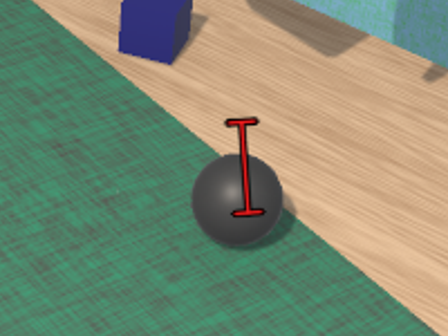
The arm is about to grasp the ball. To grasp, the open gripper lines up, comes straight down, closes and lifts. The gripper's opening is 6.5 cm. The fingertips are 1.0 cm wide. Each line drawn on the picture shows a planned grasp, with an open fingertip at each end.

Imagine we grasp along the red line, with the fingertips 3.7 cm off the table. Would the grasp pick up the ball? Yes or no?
No
